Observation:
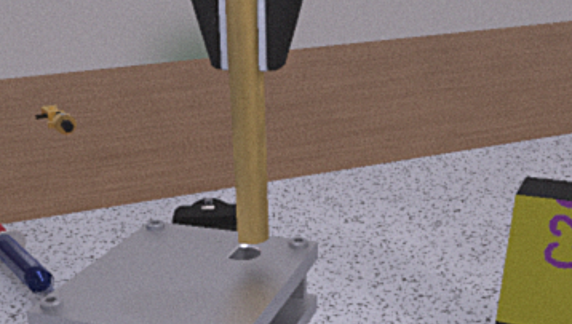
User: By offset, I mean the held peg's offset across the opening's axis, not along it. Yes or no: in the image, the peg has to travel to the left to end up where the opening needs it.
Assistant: Yes
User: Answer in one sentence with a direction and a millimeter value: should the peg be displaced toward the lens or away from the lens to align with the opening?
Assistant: It should be displaced 6.0 mm away from the lens.
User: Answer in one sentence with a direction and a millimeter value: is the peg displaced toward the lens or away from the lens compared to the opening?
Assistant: It is displaced 6.0 mm toward the lens.
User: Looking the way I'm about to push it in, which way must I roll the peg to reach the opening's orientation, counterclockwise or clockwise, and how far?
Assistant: Clockwise, 8°.
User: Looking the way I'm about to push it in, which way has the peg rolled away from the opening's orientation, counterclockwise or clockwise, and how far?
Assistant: Counterclockwise, 8°.
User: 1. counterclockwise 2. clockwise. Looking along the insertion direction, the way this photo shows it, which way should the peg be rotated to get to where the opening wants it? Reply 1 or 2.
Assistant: 2
